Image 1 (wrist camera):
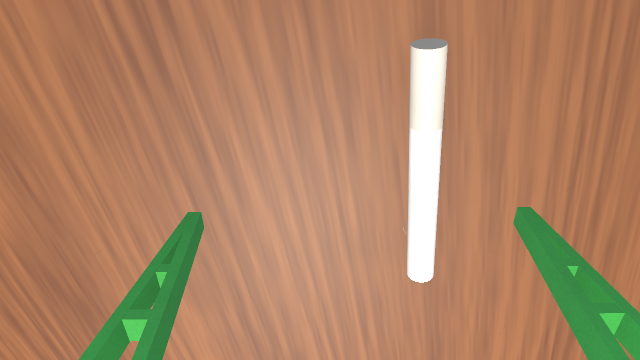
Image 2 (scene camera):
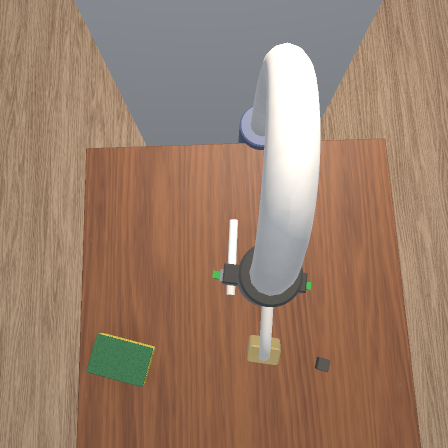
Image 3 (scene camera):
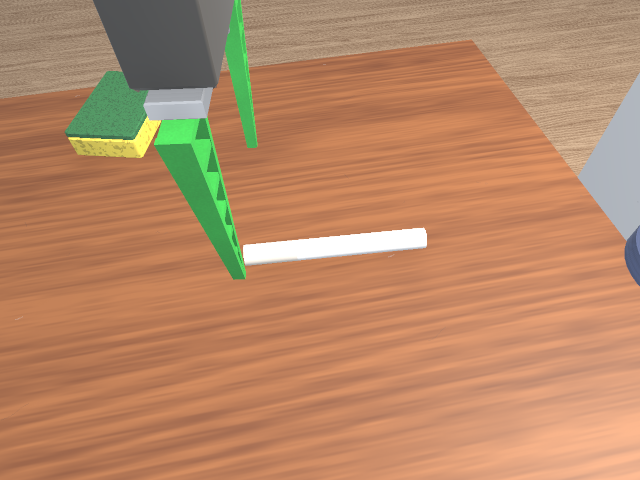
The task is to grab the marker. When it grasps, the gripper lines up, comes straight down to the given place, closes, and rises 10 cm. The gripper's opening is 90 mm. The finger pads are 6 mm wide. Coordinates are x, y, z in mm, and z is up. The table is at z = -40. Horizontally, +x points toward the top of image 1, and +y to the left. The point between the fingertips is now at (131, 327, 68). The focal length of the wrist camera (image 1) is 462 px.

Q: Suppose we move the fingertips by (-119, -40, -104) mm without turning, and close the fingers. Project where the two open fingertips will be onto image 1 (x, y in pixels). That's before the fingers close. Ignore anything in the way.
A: (330, 269) and (476, 267)

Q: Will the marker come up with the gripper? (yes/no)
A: yes

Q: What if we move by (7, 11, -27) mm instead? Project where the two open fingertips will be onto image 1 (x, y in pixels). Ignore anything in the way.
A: (183, 152) and (456, 148)

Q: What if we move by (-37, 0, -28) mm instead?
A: (231, 252) and (466, 248)
